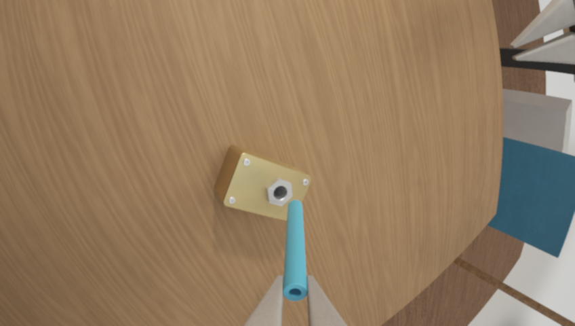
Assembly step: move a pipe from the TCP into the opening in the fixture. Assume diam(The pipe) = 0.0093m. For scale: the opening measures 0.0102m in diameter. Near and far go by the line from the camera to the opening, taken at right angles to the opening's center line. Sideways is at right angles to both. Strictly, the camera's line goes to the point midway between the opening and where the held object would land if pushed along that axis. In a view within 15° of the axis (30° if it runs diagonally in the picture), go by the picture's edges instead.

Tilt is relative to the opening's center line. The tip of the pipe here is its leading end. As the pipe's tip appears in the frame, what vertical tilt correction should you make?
Tip tilted down
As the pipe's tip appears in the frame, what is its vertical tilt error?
Tip tilted up
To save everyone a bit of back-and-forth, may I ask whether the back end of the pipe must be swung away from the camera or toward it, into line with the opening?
Away
